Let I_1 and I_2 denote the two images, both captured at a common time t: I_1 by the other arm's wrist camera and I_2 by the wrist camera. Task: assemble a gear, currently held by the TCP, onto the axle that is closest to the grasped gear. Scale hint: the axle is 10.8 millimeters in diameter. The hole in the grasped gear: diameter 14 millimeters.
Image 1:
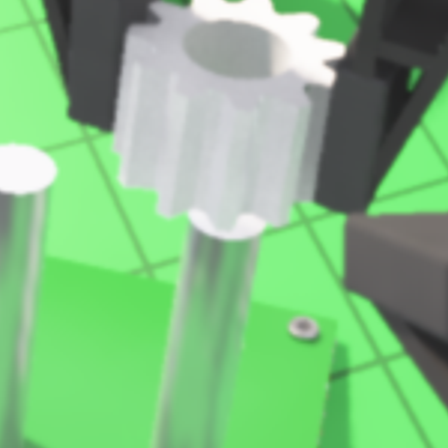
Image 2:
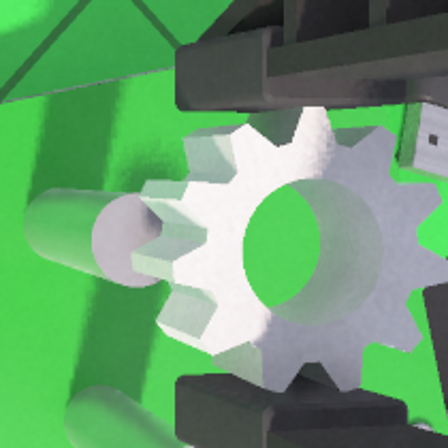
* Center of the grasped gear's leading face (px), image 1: x=218, y=165
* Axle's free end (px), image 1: x=227, y=214
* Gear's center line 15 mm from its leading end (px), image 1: x=234, y=67
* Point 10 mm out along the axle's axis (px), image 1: x=237, y=154
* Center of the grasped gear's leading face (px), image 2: x=257, y=242
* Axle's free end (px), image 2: x=137, y=240
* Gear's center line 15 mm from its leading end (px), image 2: x=303, y=250
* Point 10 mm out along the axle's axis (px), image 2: x=157, y=244
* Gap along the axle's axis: 14 mm
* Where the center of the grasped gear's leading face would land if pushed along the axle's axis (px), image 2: x=219, y=237
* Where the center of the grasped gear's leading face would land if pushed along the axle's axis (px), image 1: x=203, y=253
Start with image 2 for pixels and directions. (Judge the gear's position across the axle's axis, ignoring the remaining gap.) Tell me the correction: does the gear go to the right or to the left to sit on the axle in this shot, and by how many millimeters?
To the left, 10 millimeters
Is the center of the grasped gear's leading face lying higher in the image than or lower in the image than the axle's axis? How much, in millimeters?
0 mm
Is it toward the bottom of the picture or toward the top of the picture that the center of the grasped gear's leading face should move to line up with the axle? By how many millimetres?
0 mm
